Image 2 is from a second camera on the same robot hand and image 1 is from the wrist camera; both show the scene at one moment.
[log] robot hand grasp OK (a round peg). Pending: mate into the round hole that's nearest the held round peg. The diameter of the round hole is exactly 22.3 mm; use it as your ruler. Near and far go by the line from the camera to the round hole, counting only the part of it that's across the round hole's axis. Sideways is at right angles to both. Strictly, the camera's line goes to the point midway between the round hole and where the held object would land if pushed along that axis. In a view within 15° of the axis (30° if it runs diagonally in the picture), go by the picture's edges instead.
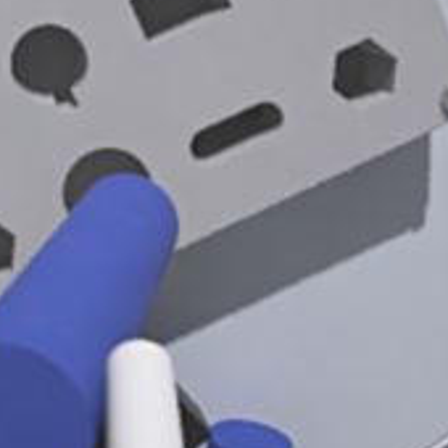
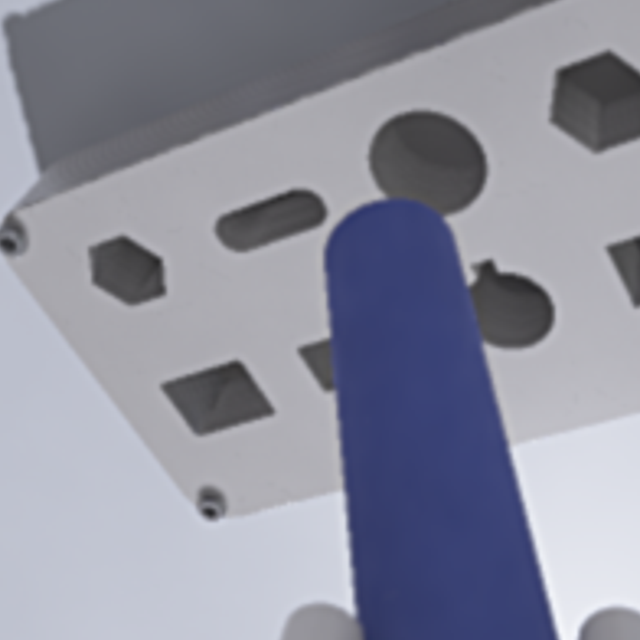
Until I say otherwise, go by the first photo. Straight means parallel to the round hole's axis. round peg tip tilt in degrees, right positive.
16
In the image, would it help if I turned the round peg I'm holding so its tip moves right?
No
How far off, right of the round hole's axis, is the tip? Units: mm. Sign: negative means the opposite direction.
0
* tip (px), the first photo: [127, 224]
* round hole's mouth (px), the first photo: [108, 192]
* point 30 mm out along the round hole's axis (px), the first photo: [127, 225]
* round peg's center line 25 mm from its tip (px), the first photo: [106, 260]
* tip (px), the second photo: [390, 257]
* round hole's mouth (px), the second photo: [427, 165]
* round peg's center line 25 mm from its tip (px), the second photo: [406, 348]
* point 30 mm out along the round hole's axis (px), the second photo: [391, 256]
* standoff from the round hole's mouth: 30 mm
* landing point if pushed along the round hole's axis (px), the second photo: [427, 165]
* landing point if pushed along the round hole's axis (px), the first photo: [108, 192]
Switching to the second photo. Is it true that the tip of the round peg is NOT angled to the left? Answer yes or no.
no
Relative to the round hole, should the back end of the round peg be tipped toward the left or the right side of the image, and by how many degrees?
Toward the left side, 16 degrees
